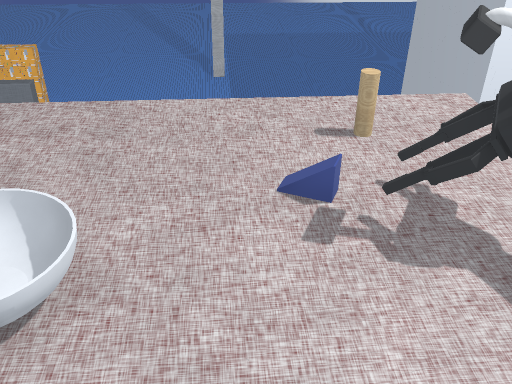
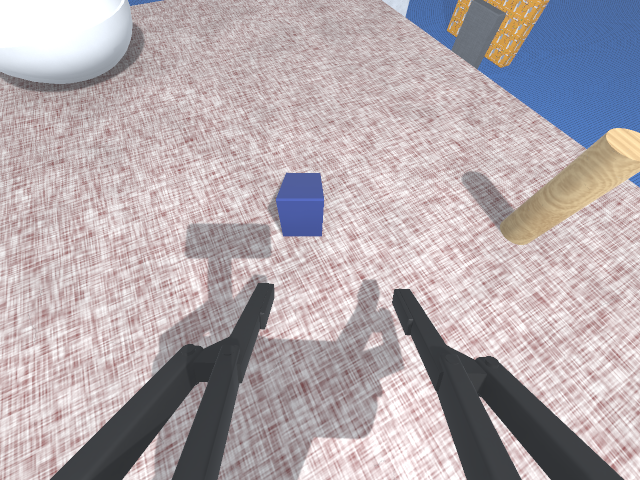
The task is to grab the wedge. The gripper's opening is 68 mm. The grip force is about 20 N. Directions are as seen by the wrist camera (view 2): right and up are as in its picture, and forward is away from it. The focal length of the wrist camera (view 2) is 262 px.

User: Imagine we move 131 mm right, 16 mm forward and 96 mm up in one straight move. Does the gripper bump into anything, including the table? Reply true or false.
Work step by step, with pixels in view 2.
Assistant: Path of the gripper's tip: (333, 293) to (538, 137)
Height above the table: 33 mm to 68 mm
After 121 mm, a finger hits the cylinder at (574, 171).
Answer: true
